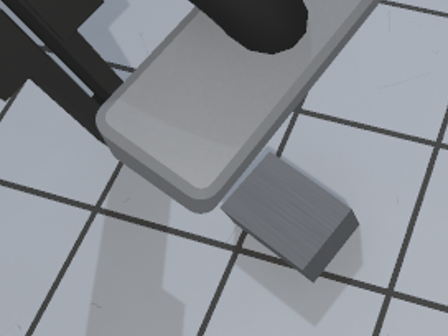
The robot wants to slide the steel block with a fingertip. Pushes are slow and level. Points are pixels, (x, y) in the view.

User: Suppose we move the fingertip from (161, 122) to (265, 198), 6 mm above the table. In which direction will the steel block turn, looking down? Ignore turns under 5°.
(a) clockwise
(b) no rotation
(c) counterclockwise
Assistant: b

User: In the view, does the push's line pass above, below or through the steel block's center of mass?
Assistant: Through it

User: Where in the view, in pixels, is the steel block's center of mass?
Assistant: (291, 216)

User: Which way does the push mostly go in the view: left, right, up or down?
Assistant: right
